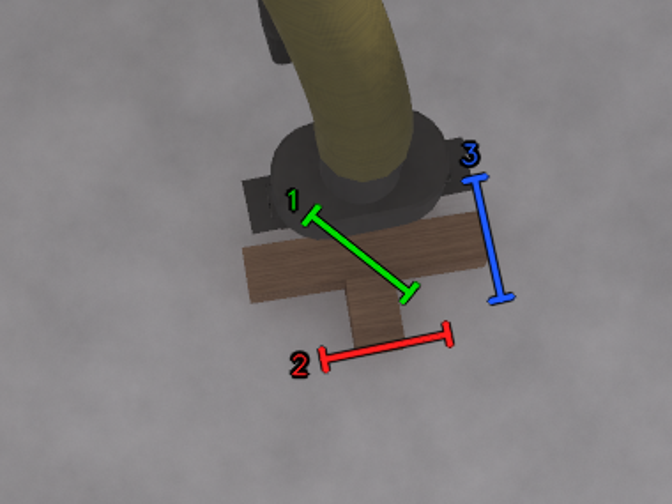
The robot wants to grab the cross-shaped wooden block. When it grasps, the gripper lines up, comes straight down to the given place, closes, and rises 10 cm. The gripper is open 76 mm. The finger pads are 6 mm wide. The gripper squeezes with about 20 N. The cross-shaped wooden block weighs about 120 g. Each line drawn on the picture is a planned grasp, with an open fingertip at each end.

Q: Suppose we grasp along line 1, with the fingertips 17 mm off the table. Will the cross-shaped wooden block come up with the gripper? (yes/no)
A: yes
